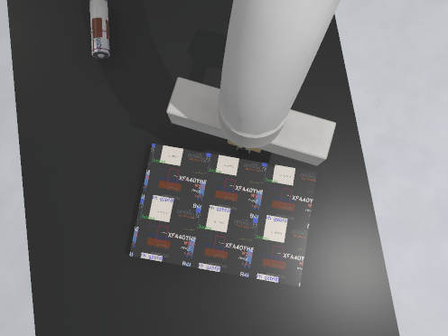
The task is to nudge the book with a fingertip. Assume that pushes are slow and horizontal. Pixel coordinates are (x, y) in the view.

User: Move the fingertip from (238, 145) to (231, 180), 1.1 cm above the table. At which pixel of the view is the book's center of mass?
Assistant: (224, 213)

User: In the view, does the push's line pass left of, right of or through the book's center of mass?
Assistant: Through it

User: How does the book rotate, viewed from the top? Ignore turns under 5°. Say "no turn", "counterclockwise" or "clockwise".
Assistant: no turn
